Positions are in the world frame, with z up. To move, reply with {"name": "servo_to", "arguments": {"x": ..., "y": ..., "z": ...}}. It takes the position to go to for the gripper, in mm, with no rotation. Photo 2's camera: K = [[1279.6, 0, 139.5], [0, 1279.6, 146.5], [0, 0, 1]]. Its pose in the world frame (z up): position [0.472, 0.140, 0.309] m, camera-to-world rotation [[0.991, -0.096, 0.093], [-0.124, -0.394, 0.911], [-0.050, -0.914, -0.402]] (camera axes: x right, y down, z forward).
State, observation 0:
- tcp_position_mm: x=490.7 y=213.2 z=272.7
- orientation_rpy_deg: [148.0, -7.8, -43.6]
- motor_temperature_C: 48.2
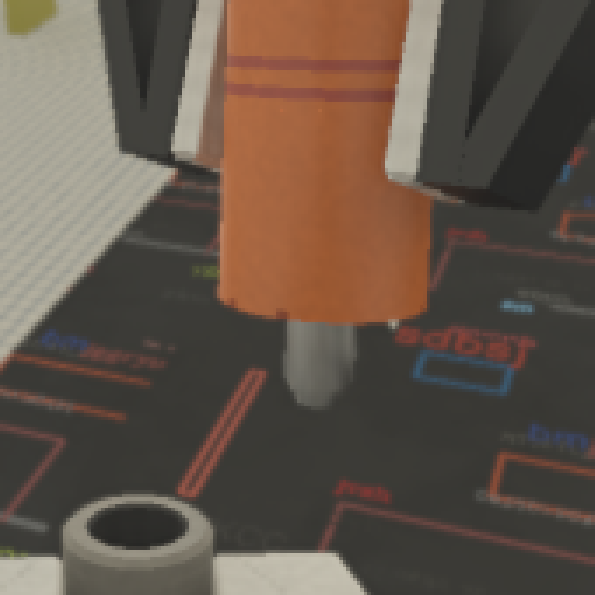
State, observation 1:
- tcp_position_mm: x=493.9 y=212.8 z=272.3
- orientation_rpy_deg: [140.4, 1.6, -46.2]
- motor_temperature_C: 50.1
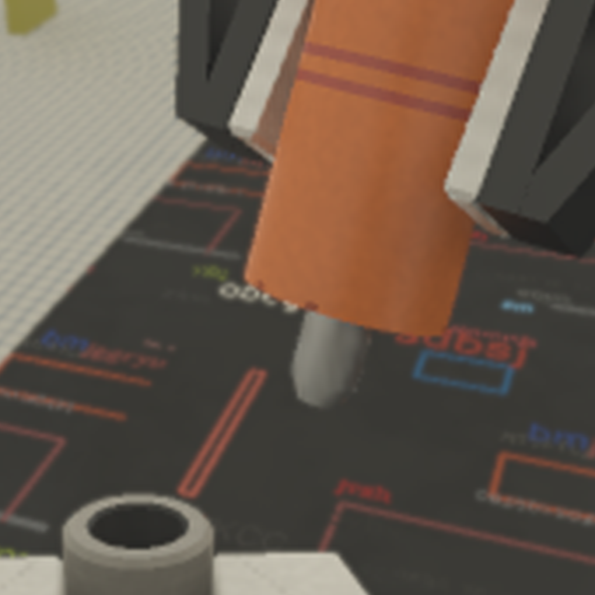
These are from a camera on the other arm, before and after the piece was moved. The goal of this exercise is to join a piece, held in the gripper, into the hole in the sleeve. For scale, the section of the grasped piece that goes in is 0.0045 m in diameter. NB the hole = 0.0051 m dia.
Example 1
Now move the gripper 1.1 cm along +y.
{"name": "servo_to", "arguments": {"x": 493.9, "y": 223.8, "z": 272.3}}
